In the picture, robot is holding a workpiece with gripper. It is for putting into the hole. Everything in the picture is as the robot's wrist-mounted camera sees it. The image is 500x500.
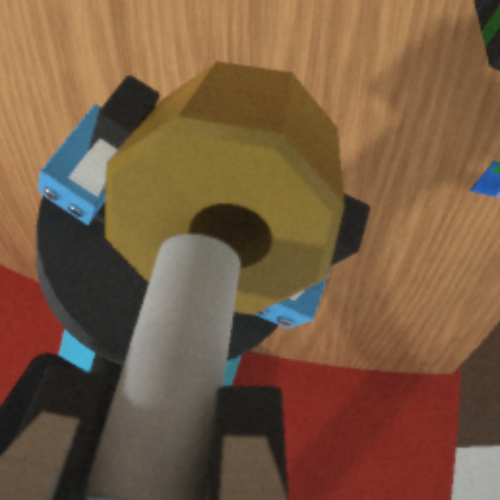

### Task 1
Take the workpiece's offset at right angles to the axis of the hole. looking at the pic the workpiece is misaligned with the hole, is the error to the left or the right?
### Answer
to the left
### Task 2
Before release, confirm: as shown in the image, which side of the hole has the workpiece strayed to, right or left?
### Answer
Left
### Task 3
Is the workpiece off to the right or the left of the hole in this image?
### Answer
The left
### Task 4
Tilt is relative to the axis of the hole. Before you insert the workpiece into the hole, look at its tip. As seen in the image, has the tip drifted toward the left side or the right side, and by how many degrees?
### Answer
The left side, 5.2 degrees
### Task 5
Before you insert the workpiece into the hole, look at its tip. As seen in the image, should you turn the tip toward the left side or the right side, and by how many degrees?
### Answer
The right side, 5.2 degrees
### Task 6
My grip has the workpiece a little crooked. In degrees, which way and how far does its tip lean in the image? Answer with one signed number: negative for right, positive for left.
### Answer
5.2°
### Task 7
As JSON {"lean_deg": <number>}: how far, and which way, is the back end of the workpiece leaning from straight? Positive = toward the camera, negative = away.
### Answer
{"lean_deg": -11.4}
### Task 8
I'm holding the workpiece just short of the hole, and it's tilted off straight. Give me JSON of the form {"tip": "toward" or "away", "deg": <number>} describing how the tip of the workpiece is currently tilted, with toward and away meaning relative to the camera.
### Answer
{"tip": "toward", "deg": 11.4}
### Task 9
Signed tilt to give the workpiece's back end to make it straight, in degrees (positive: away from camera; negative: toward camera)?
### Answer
-11.4°
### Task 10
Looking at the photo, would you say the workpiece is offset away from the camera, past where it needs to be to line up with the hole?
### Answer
Yes
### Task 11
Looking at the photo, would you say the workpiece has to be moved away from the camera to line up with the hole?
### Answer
No
